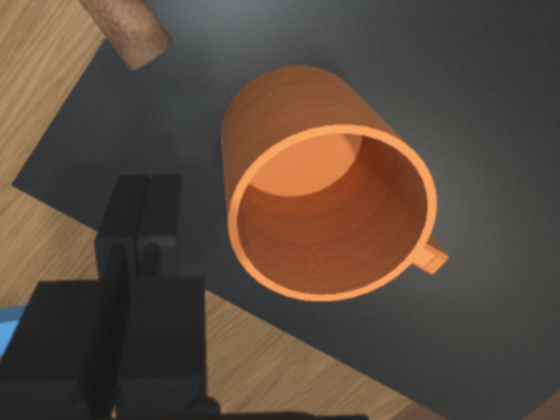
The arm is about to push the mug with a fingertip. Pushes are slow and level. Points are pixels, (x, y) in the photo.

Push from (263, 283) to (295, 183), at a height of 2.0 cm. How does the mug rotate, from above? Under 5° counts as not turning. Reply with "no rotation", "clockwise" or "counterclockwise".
no rotation
